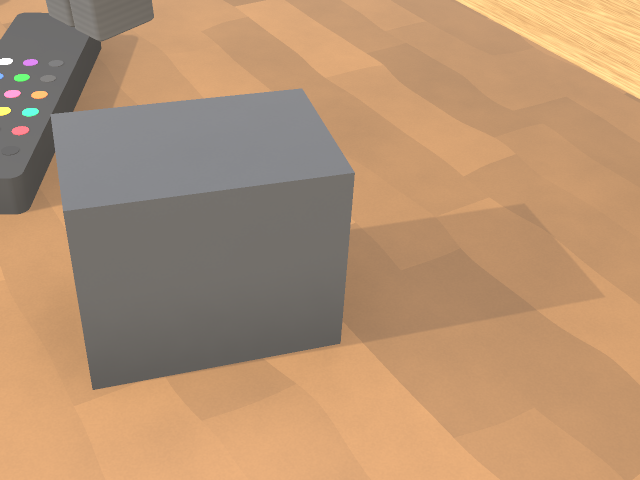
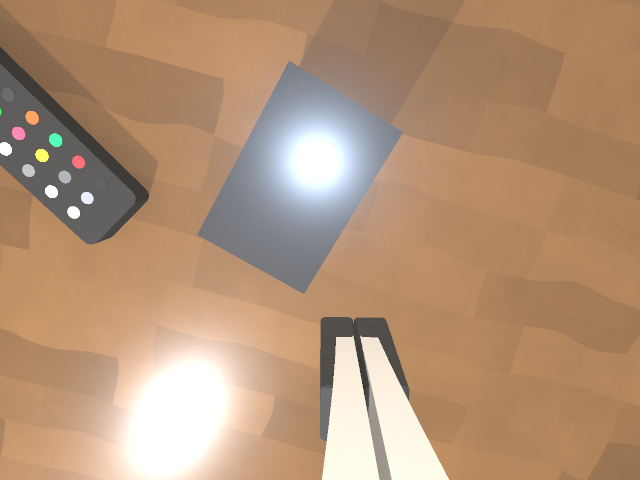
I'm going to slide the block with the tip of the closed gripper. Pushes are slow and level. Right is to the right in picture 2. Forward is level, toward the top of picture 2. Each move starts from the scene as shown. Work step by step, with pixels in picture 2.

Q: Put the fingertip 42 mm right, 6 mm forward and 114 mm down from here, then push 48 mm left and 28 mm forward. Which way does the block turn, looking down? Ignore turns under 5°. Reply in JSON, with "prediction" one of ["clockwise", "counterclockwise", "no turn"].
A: Center of mass: (301, 180)
Path: (407, 238) to (326, 189)
Looking along the push, its line passes 1 mm right of the center of mass.
That leaves almost no lever to turn it.
Answer: {"prediction": "no turn"}

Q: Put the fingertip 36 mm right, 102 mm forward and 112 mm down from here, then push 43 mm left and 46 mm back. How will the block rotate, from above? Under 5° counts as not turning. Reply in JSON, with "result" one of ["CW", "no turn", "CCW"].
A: Center of mass: (301, 180)
Path: (405, 63) to (324, 153)
The line of the push goes through the center of mass.
That leaves almost no lever to turn it.
Answer: {"result": "no turn"}
